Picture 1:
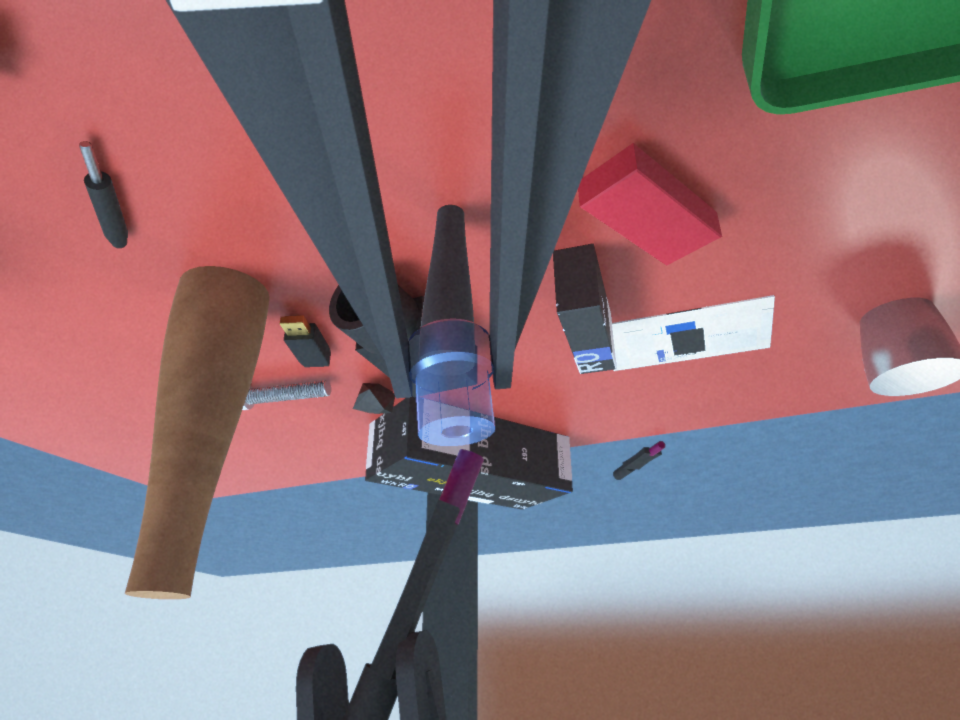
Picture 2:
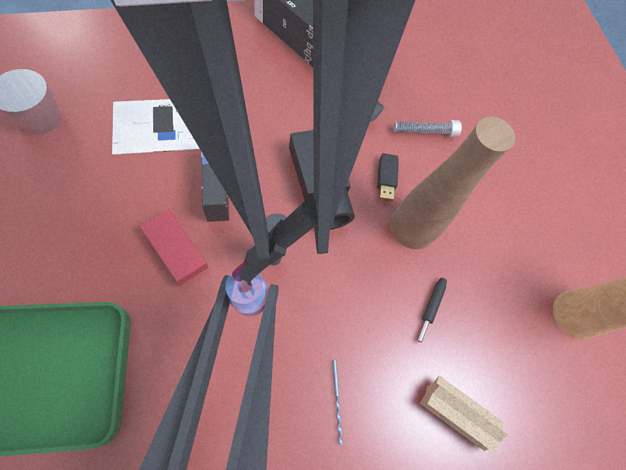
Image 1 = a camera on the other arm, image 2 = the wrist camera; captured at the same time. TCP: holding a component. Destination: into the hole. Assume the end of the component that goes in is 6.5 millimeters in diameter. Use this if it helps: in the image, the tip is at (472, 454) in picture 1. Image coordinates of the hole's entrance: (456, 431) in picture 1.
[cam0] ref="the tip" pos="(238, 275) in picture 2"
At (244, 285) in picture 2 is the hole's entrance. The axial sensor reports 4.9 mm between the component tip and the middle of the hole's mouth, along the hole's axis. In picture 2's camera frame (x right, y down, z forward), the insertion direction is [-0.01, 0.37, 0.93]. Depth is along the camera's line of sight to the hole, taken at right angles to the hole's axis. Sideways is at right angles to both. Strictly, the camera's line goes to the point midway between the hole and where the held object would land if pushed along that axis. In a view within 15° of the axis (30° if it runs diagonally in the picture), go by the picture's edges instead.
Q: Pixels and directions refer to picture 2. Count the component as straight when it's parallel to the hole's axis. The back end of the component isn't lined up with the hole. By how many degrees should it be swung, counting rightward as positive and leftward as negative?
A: -26°

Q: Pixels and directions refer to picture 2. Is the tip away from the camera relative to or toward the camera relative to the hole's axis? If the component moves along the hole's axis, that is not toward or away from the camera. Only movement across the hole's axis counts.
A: away

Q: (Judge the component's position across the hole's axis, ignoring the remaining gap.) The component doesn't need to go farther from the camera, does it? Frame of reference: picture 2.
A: No, it doesn't.
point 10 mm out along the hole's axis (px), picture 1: (460, 471)
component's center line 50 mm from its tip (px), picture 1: (388, 662)
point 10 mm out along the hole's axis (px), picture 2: (241, 280)
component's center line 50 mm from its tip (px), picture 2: (281, 238)
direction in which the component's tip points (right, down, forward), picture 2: [-0.49, 0.37, 0.79]
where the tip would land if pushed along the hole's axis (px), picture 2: (239, 278)
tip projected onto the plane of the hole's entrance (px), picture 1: (470, 435)
